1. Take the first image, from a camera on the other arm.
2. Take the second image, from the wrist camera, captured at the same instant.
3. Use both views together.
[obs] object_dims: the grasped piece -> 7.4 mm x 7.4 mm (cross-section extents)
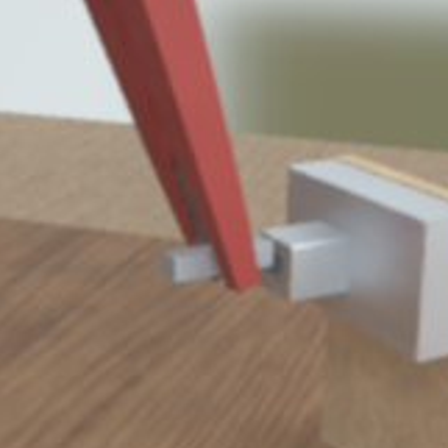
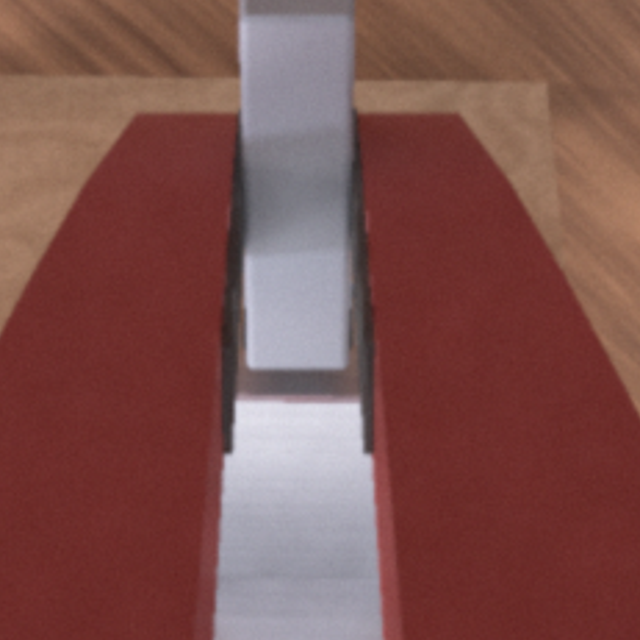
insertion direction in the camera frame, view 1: [0.86, -0.11, 0.50]
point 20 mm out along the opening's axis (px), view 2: (298, 112)
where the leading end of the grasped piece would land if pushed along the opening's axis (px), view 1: (274, 249)
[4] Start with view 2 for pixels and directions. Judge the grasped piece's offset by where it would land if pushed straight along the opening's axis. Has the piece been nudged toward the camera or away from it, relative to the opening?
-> Toward it
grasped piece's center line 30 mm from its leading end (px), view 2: (297, 10)
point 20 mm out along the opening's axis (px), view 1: (214, 276)
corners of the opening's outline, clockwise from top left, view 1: (266, 248), (282, 256), (281, 284), (265, 275)
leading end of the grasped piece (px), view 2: (297, 336)
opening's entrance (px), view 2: (298, 314)
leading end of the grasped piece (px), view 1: (266, 250)
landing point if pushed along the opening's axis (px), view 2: (297, 362)
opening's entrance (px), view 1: (274, 266)
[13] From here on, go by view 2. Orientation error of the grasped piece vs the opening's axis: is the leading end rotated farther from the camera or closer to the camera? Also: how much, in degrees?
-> 0.0°
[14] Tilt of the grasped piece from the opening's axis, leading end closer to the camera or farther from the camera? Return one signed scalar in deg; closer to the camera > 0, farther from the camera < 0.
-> 0.0
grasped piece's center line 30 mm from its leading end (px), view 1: (174, 266)
